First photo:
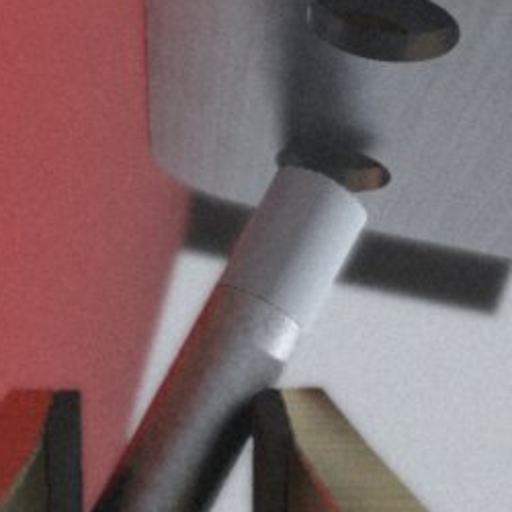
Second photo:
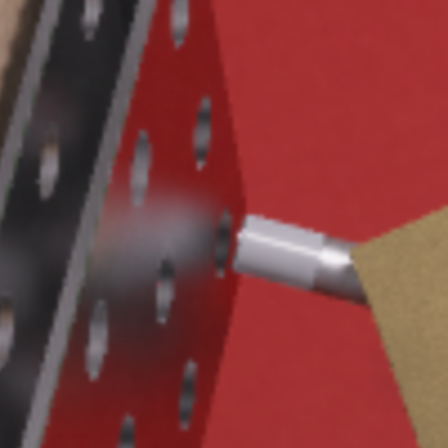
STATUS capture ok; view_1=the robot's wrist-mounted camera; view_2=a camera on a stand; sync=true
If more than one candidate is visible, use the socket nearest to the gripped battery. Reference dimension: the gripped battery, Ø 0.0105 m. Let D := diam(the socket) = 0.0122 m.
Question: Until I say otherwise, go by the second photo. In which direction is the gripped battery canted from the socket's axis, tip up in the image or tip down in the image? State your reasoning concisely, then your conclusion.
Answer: Tip at (238, 241)
20 mm back along its center line: (347, 271)
If it were straight, that would be at (349, 252)
The difference has a component of 19.2 px down in the image
At about 5.66 px/mm, that's 19.2 / 5.66 = 3.4 mm
Its tail end leans asin(3.4 / 20) = 10° that way, so its tip points up in the image
So: Up
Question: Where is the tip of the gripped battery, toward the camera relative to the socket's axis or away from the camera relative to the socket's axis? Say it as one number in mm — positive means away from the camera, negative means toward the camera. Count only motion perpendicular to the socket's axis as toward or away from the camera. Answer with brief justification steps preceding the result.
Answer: The second photo: tip at (238, 241), socket at (223, 242)
The first photo: tip at (322, 193), socket at (332, 169)
Let g be the gap along the axis, d the offset away from the second photo's camera, and s the offset downward in the second photo
s ≈ -0.4 mm
In the second photo it looks 2.6 mm out along the axis: 0.98 g + 0.2 d = 2.6
In the first photo it looks -0.5 mm across the axis (right is positive): -0.85 d - 0.53 s = -0.5
Solving: g = 2.5 mm, d = 0.8 mm
So: 0.8
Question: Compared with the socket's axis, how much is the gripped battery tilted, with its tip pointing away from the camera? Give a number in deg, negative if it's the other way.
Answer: -13
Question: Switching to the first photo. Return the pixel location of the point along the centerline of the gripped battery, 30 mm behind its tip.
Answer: (185, 447)
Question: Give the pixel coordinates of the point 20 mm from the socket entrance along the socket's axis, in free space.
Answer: (295, 355)
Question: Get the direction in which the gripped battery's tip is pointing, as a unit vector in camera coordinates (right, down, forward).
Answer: [0.47, -0.86, 0.19]
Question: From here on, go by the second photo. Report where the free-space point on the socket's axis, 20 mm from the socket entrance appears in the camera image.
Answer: (334, 253)
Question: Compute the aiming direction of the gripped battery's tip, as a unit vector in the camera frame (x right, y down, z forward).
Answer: [-0.96, -0.26, -0.07]
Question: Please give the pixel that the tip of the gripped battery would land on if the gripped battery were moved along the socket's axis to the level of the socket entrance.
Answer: (224, 240)
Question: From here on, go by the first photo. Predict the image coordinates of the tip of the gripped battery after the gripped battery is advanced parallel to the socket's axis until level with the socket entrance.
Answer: (326, 171)
